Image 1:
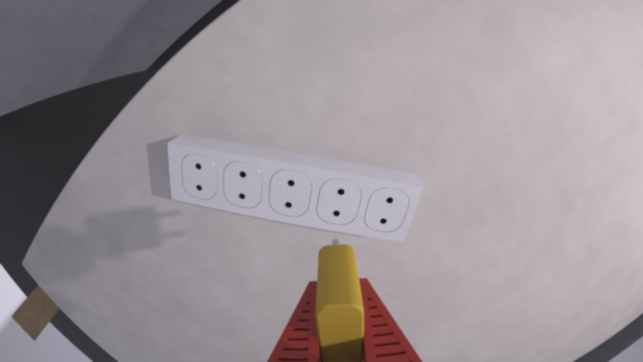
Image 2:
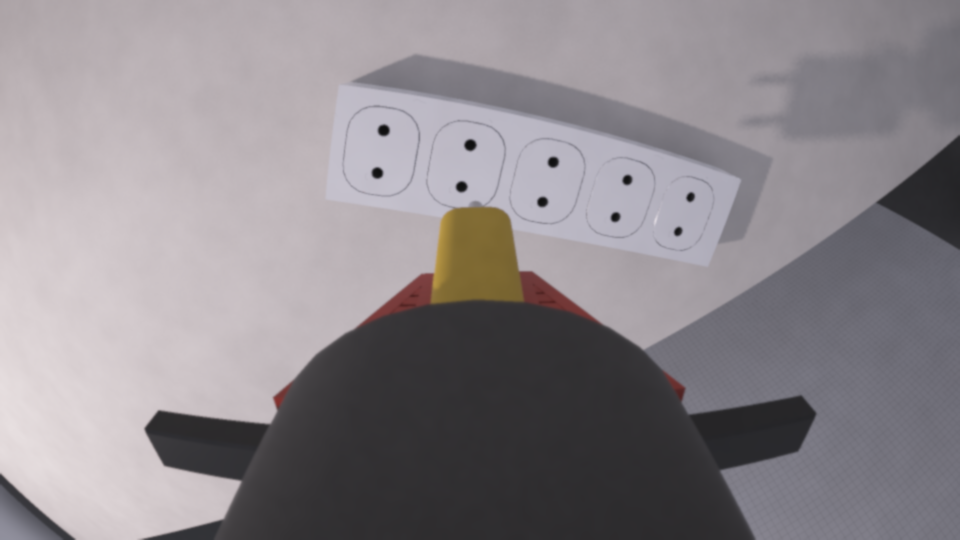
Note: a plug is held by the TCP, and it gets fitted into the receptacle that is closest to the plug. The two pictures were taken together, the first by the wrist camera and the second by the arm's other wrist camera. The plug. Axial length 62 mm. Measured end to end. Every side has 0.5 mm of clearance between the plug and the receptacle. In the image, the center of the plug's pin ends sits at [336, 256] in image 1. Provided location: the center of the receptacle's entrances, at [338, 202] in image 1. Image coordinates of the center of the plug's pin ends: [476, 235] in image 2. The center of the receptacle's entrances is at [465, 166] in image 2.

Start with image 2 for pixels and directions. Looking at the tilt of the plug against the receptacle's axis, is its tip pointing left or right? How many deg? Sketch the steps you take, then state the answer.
Tip at [476, 235]
20 mm back along its center line: [476, 275]
If it were straight, that would be at [482, 266]
The difference has a component of 5.1 px left
At about 3.93 px/mm, that's 5.1 / 3.93 = 1.3 mm
Its rear end leans asin(1.3 / 20) = 4° that way, so its tip points right
=> 4 degrees right
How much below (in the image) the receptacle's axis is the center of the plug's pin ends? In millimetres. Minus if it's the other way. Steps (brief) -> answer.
Tip at [476, 235], receptacle at [465, 166]
Gap along the axis ≈ 67.8 mm
Pushed straight in, it lands at [464, 176]
Its miss has a component of 10.4 px down in the image
Scale that way ≈ 2.22 px/mm
Offset = 10.4 / 2.22 = 4.7 mm
=> 4.7
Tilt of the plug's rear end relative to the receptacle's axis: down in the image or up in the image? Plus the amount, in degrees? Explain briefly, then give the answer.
Tip at [476, 235]
20 mm back along its center line: [476, 275]
If it were straight, that would be at [482, 266]
The difference has a component of 9.4 px down in the image
At about 3.51 px/mm, that's 9.4 / 3.51 = 2.7 mm
Its rear end leans asin(2.7 / 20) = 8° that way, so its tip points up in the image
=> 8 degrees down
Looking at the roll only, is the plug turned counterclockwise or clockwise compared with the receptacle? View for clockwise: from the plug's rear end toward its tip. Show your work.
Across its tip, its midline runs from [469, 236] to [483, 235]
Matched to the receptacle, that would run from [469, 234] to [483, 237]
So it's rolled about 13° counterclockwise
=> Counterclockwise
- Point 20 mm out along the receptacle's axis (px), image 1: [337, 217]
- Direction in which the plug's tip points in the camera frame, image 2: [-0.02, -0.57, 0.82]
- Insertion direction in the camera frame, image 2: [-0.08, -0.45, 0.89]
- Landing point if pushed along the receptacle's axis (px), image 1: [339, 197]
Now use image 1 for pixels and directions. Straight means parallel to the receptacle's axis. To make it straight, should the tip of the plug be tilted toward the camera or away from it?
The tip should be tilted 8° toward the camera.
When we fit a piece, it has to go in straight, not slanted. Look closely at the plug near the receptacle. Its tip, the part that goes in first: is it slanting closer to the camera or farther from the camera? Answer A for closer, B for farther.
B
